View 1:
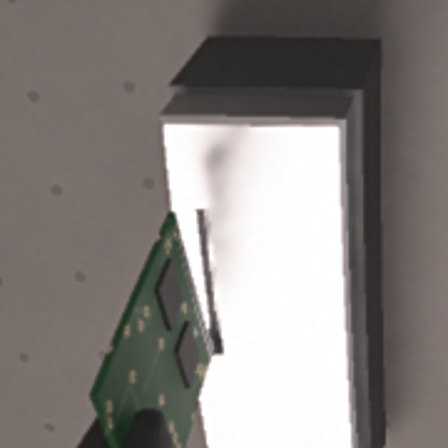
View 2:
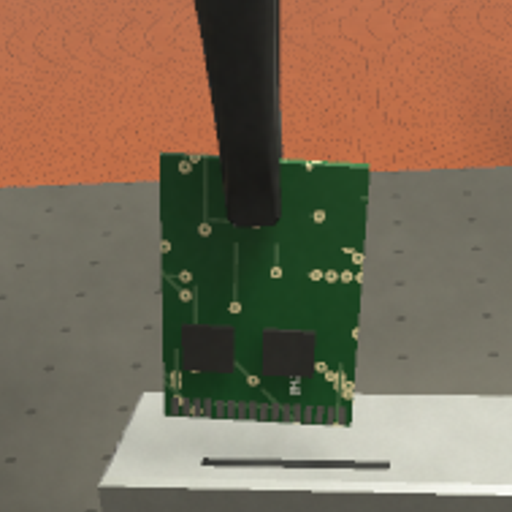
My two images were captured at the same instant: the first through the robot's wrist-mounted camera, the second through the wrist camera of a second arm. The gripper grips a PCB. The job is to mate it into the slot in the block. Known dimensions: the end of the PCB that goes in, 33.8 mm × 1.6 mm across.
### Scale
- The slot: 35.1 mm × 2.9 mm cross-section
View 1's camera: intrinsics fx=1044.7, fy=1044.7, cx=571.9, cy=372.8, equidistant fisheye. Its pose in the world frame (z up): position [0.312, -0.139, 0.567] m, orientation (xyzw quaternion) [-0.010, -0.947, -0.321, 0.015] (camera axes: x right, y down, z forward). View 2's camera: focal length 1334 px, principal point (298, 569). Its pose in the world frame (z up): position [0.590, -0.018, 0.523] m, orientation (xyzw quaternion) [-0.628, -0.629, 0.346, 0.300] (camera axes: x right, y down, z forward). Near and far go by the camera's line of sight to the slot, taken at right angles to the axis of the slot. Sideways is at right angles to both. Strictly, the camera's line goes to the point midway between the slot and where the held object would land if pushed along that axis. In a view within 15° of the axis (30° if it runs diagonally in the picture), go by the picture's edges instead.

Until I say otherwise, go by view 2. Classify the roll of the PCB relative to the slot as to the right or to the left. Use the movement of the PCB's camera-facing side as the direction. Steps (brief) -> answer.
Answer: Across its leading end, its midline runs from (164, 414) to (351, 425)
Matched to the slot, that would run from (166, 410) to (350, 429)
So it's rolled about 5° to the right
Answer: Right

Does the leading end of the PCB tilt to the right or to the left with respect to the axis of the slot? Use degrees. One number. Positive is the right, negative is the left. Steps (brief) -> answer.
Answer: Leading end at (257, 419)
30 mm back along its center line: (262, 262)
If it were straight, that would be at (244, 262)
The difference has a component of 17.7 px to the right
At about 5.96 px/mm, that's 17.7 / 5.96 = 3.0 mm
Its back end leans asin(3.0 / 30) = 6° that way, so its leading end points to the left
Answer: -6
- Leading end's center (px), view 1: (192, 284)
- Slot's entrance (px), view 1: (210, 284)
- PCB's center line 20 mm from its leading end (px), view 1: (166, 355)
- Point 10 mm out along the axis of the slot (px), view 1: (197, 313)
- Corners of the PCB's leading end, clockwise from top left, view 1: (168, 210), (176, 210), (215, 350), (207, 350)
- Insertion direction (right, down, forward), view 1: [-0.03, -0.61, 0.79]
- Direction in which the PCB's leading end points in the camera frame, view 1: [-0.03, -0.68, 0.73]
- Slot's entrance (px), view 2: (294, 463)
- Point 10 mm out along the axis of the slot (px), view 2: (291, 416)
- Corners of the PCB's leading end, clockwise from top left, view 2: (165, 412), (351, 423), (351, 427), (164, 416)
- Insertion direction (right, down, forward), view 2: [0.06, 0.81, 0.58]
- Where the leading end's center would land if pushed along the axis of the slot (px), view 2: (261, 464)
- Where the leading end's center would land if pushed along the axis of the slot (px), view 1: (204, 258)
